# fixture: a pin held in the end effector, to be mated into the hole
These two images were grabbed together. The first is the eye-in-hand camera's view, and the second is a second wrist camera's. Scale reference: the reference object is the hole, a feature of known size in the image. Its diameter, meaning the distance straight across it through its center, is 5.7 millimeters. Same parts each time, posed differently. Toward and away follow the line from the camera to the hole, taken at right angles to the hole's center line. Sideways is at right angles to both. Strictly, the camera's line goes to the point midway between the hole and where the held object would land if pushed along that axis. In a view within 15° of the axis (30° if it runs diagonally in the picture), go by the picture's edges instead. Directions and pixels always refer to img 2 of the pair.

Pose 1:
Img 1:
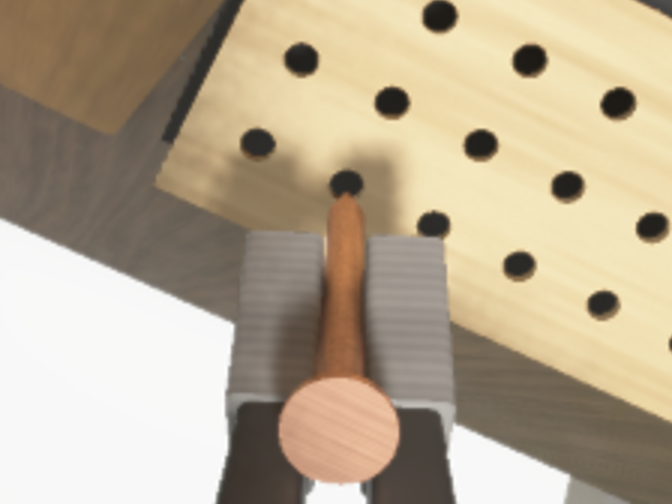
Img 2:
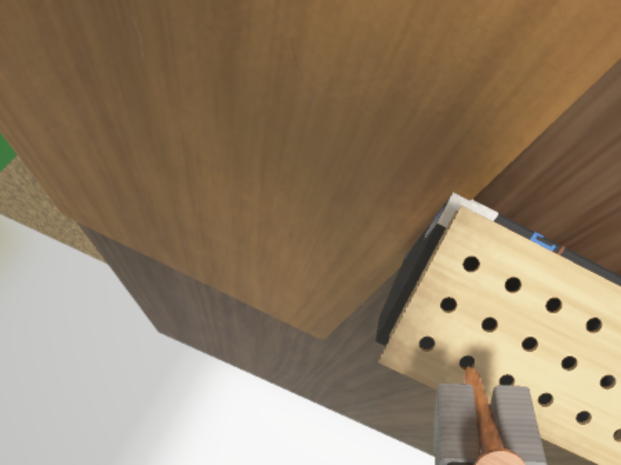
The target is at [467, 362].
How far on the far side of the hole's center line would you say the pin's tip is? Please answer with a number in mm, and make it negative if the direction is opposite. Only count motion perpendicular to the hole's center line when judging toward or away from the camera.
0.0

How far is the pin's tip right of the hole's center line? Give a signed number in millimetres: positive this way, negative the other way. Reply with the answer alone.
0.0
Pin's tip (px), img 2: [468, 367]
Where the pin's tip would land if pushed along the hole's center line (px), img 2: [467, 363]
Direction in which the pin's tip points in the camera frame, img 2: [0.03, -0.19, 0.98]

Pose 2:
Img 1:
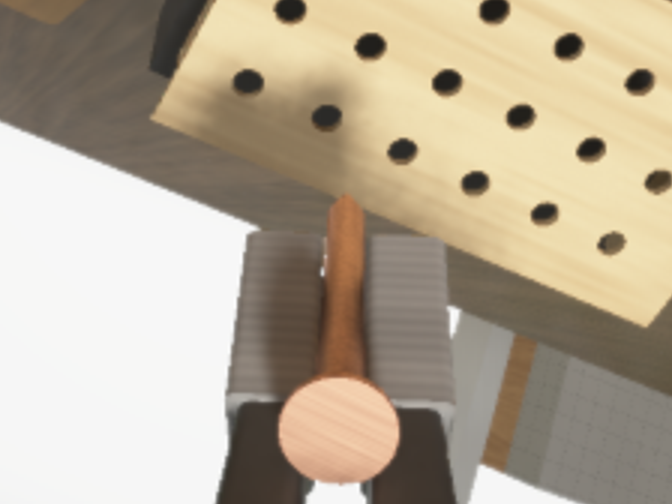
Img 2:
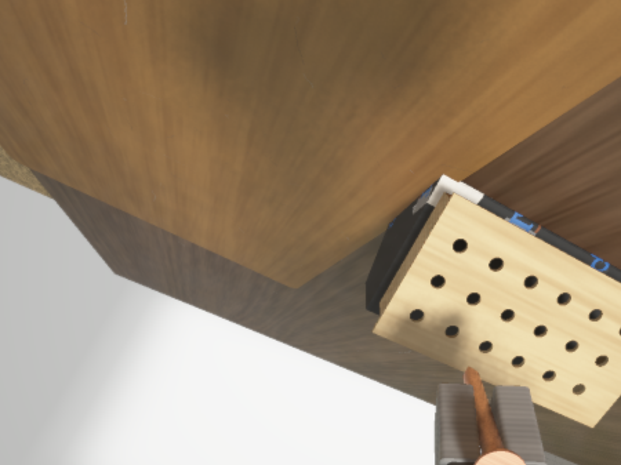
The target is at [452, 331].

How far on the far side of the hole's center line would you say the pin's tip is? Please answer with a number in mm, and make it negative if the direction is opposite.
+0.5

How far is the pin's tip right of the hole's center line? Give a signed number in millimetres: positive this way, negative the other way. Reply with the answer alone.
+1.2
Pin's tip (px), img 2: [468, 367]
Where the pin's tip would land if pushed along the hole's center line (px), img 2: [455, 331]
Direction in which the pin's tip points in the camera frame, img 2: [0.03, -0.19, 0.98]

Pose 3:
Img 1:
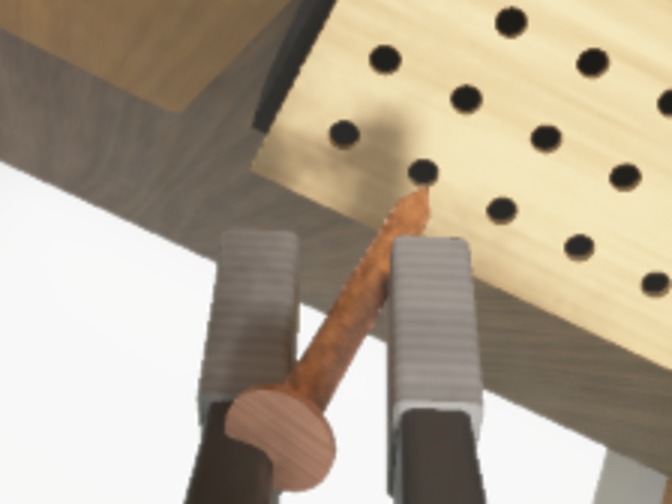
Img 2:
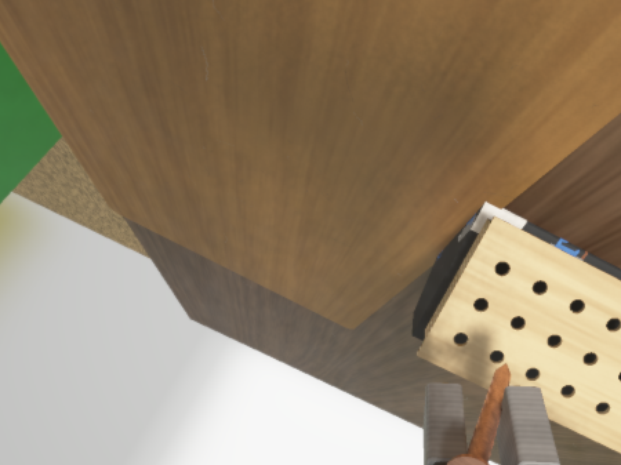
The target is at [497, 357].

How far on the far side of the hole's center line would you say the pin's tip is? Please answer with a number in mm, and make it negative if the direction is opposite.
-7.5
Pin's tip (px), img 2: [506, 364]
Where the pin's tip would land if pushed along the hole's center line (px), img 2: [496, 338]
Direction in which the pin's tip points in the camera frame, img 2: [0.34, -0.25, 0.91]

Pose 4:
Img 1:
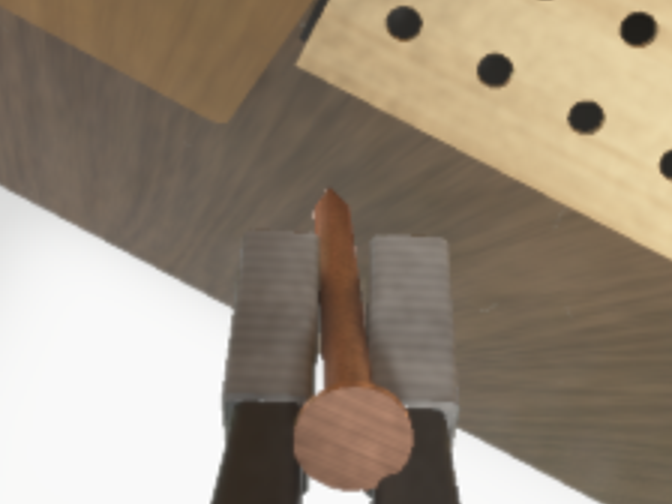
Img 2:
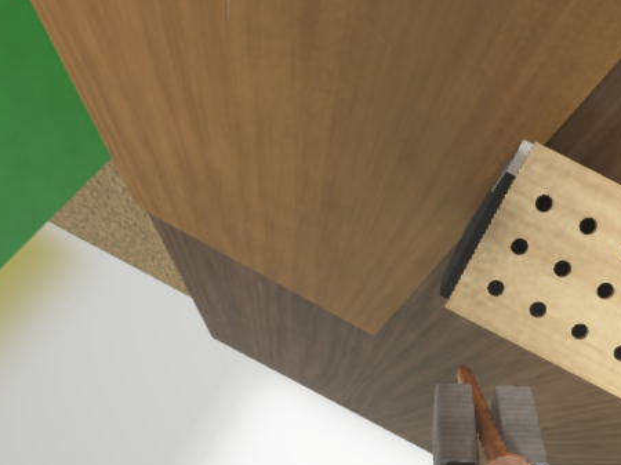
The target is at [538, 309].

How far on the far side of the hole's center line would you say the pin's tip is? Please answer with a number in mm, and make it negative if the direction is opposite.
+10.2

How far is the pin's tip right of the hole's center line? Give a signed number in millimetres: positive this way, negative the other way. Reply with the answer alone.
-29.5
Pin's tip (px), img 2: [460, 364]
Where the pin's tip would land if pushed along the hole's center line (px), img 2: [460, 360]
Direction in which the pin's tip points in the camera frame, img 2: [-0.04, -0.22, 0.97]

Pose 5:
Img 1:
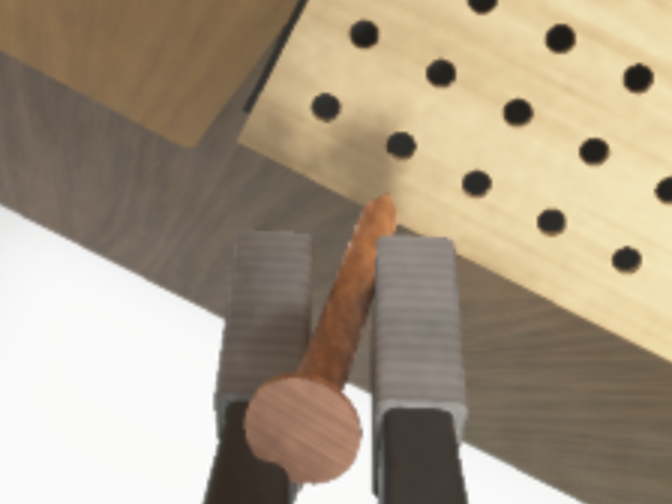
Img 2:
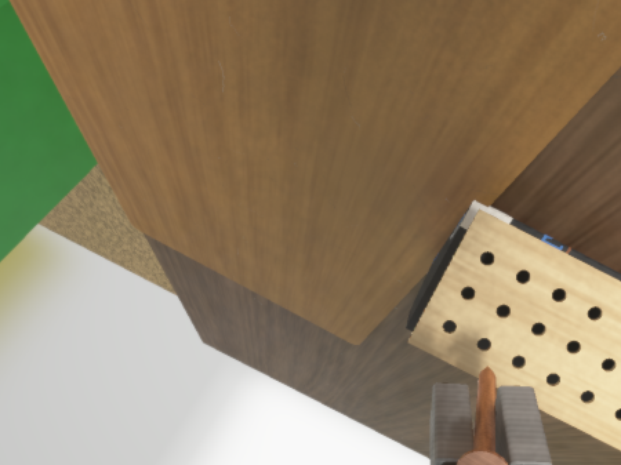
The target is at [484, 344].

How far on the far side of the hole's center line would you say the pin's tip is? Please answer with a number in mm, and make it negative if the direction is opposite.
-3.4

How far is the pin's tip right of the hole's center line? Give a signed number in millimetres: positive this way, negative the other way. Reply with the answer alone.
-0.8
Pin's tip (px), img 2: [487, 367]
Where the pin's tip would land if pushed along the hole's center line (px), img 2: [480, 337]
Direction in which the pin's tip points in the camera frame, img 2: [0.20, -0.20, 0.96]
